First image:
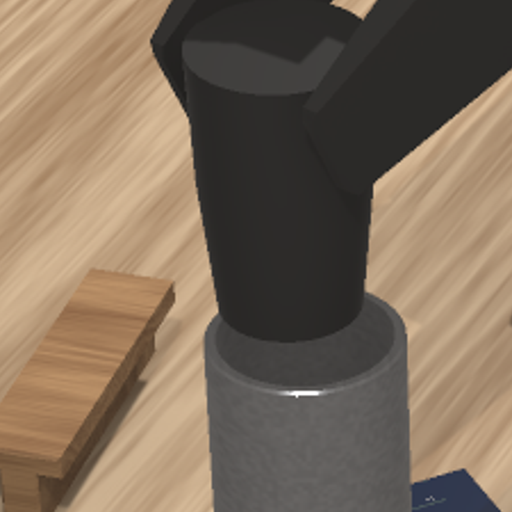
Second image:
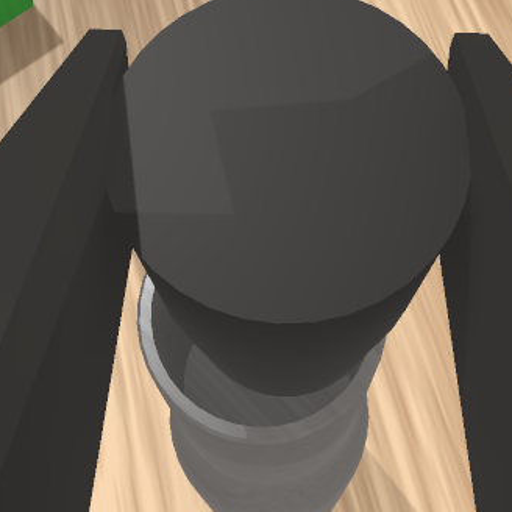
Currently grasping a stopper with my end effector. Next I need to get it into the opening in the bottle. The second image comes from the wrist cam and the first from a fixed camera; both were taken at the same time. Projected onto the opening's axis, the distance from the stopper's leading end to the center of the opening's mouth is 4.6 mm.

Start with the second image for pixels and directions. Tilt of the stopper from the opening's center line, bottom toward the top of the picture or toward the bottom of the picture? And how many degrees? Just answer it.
0 deg

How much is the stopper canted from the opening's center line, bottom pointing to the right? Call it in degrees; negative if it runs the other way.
0

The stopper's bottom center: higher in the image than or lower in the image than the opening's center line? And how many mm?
0 mm

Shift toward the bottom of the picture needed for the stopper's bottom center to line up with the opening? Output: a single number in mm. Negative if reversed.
0
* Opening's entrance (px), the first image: (305,335)
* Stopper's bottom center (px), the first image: (290,301)
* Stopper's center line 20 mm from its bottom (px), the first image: (285,180)
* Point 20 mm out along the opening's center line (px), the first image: (299,214)
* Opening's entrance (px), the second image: (261,307)
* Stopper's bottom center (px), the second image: (284,298)
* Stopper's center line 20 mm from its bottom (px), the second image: (285,237)
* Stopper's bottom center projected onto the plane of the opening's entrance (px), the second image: (284,309)
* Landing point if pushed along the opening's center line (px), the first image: (292,328)
